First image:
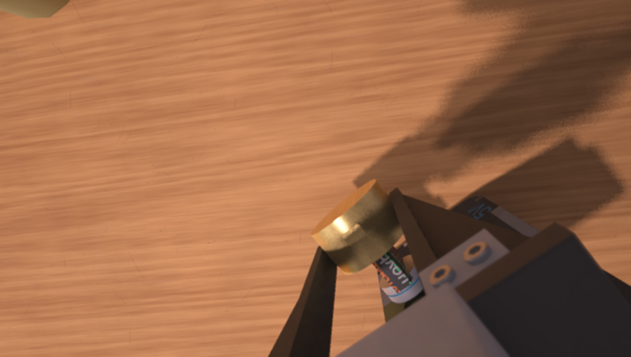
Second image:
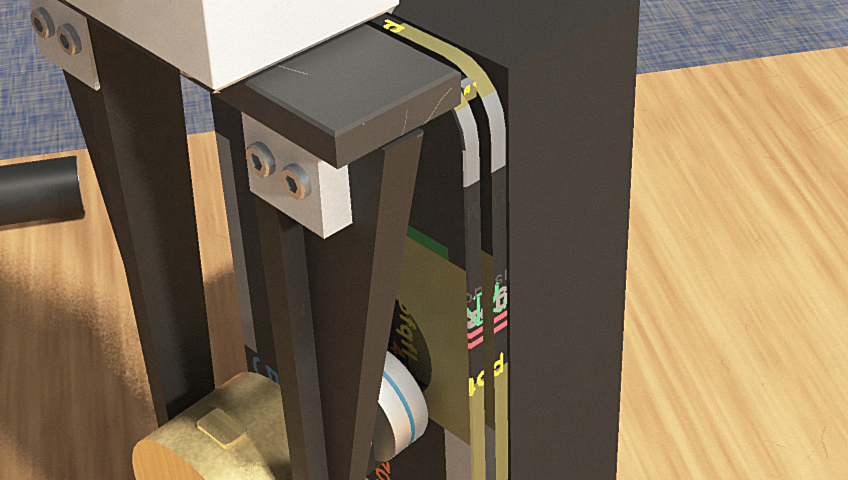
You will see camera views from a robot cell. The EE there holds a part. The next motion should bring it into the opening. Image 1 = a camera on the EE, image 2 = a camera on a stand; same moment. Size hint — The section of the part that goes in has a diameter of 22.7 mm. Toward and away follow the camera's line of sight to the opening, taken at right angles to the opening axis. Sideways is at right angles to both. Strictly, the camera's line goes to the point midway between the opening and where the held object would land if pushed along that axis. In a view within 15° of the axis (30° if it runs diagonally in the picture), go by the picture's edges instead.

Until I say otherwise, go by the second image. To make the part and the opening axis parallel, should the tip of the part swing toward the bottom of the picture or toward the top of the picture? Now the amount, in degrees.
Down, 3°
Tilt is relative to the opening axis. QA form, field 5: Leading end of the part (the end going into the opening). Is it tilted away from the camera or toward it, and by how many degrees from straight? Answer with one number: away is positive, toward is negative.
-2°
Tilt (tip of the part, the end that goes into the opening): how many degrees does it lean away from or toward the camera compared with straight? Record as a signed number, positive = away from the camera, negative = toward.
-2°
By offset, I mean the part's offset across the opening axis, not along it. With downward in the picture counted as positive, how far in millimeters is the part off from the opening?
+8.8 mm
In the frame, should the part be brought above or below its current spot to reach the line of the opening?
Above
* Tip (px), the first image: [410, 286]
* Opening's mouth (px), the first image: [427, 295]
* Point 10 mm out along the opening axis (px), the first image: [413, 279]
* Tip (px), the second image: [390, 388]
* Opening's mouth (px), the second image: [388, 339]
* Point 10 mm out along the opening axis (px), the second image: [351, 362]
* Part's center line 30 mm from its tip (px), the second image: [280, 470]
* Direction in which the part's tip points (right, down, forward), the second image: [0.71, -0.48, 0.52]
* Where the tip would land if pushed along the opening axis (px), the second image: [404, 379]
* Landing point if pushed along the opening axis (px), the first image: [415, 292]
